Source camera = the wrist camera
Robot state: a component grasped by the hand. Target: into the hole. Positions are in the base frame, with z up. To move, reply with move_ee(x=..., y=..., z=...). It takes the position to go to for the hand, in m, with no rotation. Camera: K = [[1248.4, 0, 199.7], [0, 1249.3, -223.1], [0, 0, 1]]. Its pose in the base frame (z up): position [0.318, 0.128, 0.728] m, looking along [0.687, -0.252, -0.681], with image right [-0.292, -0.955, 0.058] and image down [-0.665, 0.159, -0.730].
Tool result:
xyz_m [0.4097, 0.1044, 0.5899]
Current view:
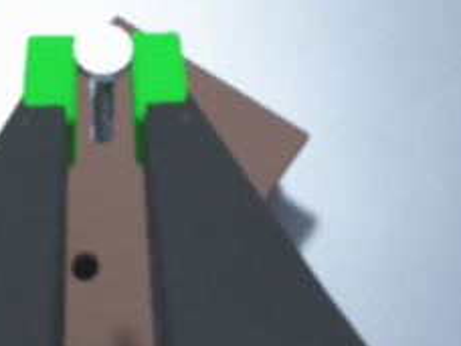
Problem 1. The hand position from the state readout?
[0.4097, 0.1044, 0.5899]
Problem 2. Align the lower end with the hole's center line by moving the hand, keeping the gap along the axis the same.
move_ee(x=0.4037, y=0.1084, z=0.5899)
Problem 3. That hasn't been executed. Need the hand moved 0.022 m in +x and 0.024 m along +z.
move_ee(x=0.4317, y=0.1044, z=0.6139)
